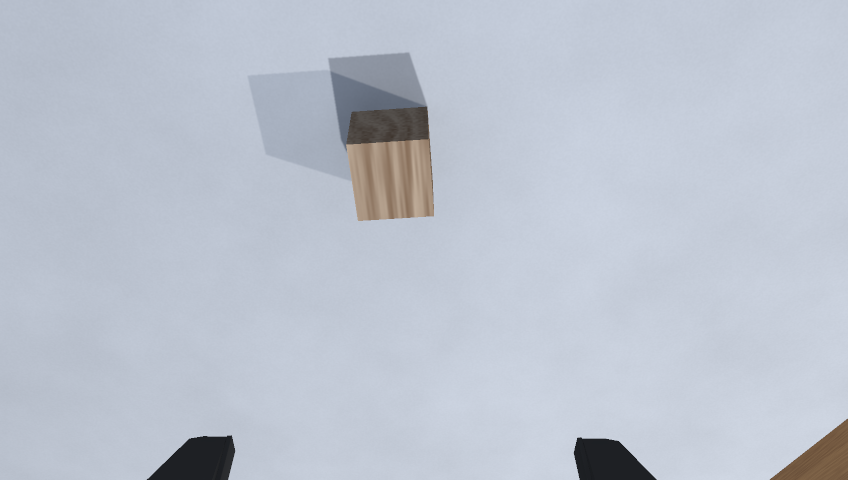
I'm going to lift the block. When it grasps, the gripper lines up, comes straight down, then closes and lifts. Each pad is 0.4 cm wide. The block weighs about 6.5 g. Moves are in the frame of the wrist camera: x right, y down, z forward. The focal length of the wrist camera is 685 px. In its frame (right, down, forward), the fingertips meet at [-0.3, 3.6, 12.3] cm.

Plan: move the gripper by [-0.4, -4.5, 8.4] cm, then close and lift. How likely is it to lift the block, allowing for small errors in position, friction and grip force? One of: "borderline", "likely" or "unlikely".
borderline
